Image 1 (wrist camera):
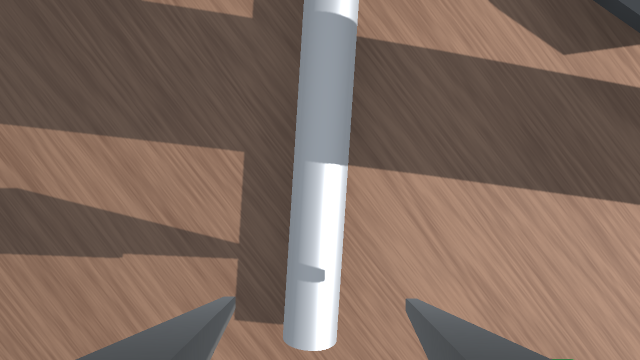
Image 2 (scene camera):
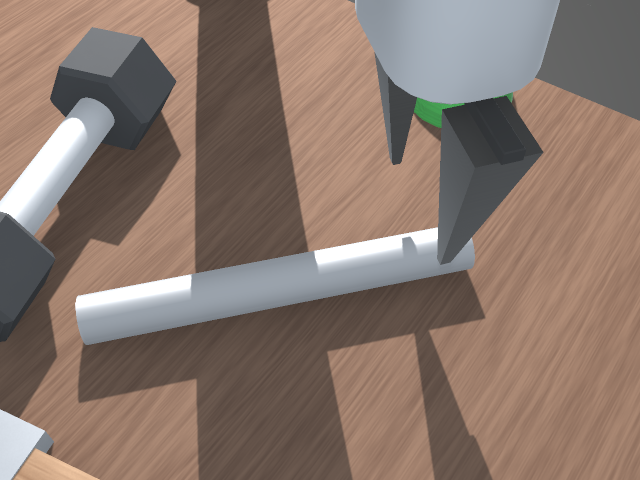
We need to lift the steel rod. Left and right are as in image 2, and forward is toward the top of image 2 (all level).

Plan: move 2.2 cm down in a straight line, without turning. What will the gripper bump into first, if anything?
Nothing
